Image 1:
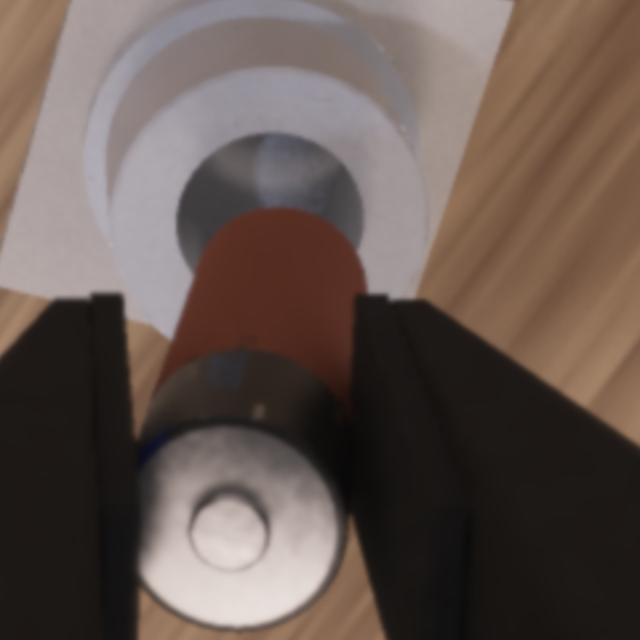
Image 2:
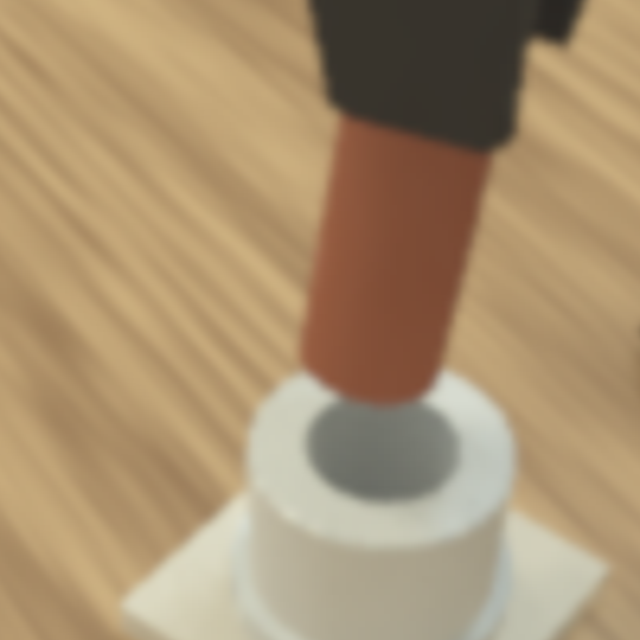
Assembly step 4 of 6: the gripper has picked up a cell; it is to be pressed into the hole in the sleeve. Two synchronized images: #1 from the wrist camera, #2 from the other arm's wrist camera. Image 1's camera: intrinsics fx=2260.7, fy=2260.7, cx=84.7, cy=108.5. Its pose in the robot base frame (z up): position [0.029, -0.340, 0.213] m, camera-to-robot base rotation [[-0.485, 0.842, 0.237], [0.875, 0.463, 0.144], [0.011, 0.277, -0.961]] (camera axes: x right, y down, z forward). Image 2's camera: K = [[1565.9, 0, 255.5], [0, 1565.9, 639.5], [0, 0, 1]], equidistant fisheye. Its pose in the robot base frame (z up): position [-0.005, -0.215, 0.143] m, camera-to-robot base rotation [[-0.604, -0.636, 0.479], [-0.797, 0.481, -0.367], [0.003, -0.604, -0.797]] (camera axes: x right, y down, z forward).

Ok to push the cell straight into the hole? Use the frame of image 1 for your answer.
Not yet. Tilt the cell's back end 7.7° to the right and 6.0° further from the camera, pivoting on its tip. Move the cell 2.1 mm nearer to the camera. Then guide it straight in.
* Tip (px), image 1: (280, 289)
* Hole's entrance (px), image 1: (270, 222)
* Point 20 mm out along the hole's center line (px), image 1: (293, 306)
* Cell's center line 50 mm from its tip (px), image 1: (230, 526)
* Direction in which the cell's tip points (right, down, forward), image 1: [0.14, -0.21, 0.97]
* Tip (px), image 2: (369, 364)
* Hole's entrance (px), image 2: (383, 445)
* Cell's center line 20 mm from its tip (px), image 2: (405, 189)
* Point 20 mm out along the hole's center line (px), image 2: (396, 297)
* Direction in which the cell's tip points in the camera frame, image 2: [-0.12, 0.69, 0.71]
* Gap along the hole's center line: 10.6 mm
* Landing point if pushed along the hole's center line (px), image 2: (363, 438)
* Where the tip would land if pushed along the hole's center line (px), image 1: (269, 246)
